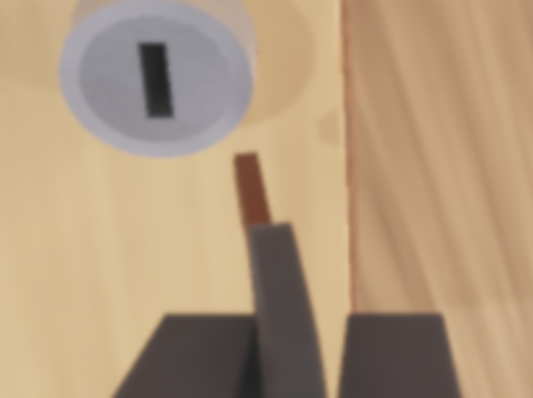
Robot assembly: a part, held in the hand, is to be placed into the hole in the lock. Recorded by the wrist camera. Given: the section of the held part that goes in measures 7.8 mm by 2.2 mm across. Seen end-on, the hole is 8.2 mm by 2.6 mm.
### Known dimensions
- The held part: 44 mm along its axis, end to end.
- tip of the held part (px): (245, 171)
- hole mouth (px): (156, 80)
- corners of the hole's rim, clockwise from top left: (137, 42), (166, 41), (175, 117), (146, 118)
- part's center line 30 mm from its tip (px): (287, 381)
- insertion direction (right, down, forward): [-0.04, -0.57, 0.82]
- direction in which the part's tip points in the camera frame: [-0.21, -0.49, 0.85]
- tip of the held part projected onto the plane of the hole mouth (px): (246, 157)
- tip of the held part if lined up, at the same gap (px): (153, 94)

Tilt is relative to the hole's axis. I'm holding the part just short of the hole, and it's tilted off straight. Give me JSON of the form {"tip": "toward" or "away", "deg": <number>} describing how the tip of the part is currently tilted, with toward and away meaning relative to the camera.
{"tip": "away", "deg": 6}

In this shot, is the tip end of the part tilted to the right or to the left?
It's tilted to the left.

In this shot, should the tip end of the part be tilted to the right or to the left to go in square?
It should be tilted to the right.

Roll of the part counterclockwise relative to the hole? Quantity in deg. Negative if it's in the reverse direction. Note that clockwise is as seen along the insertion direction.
0

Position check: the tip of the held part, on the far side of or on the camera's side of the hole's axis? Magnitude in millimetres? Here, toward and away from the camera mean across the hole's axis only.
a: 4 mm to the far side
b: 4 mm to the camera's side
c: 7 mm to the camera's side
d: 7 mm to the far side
d

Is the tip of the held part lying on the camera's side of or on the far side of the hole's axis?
far side
